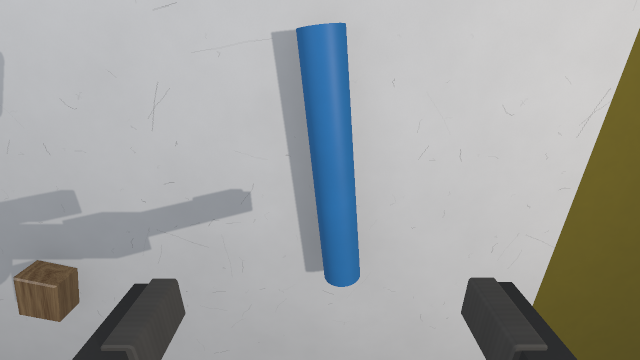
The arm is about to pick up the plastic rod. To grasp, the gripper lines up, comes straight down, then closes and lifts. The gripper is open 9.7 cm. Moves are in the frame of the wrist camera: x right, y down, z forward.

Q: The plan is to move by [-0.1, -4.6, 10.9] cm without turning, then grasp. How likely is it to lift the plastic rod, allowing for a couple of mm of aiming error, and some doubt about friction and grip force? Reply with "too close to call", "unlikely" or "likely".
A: too close to call
